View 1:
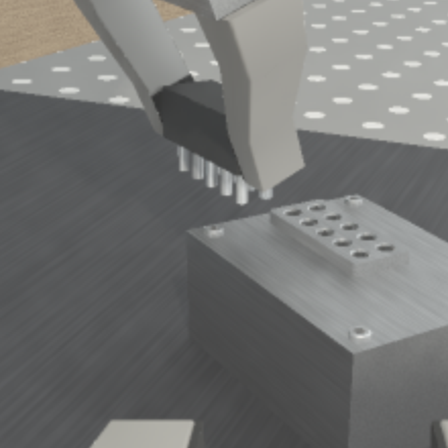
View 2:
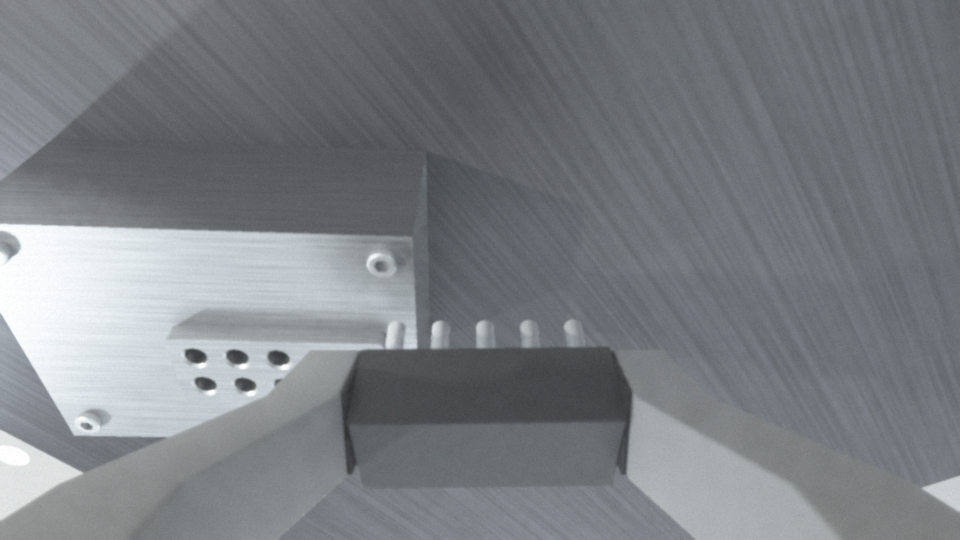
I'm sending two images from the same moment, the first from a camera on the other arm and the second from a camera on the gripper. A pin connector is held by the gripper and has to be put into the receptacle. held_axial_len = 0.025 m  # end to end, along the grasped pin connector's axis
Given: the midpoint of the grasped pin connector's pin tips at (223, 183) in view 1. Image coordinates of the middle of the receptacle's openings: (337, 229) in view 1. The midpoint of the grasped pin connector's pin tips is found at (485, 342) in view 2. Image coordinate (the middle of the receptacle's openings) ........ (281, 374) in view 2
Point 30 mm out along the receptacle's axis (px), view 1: (342, 120)
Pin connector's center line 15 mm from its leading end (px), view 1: (223, 133)
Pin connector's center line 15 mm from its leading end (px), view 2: (486, 406)
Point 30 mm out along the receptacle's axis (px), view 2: (233, 512)
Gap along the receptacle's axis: 2.3 mm
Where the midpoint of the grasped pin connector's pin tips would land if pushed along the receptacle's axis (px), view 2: (485, 333)
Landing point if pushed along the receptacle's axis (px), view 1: (223, 190)
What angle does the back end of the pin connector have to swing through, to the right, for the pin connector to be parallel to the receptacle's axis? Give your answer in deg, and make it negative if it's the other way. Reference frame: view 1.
0
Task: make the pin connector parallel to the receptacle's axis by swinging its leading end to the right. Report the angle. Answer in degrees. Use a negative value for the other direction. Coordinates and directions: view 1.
0
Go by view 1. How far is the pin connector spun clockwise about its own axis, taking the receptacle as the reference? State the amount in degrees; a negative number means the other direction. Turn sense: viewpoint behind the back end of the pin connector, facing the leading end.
-2
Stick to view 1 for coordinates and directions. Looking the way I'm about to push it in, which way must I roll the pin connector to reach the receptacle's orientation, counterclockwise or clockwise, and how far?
Clockwise, 2°.
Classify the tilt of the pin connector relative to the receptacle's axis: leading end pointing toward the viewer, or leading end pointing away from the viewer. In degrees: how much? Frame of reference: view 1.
1° toward
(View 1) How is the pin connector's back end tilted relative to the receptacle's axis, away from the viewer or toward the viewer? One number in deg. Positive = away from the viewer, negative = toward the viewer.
1
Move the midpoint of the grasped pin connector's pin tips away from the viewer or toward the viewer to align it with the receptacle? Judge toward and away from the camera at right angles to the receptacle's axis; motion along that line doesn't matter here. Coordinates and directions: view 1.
Toward
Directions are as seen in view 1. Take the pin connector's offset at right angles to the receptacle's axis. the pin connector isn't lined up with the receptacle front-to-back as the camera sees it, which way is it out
back, away from the camera
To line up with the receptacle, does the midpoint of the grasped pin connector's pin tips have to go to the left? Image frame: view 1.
No
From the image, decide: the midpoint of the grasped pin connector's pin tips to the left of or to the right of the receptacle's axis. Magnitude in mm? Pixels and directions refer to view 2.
37.2 mm right
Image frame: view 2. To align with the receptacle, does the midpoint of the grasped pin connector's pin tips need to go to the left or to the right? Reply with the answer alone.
Left
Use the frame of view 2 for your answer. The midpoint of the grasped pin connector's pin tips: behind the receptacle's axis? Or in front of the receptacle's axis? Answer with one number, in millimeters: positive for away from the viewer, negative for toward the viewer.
-19.8
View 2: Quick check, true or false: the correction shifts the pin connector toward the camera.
False
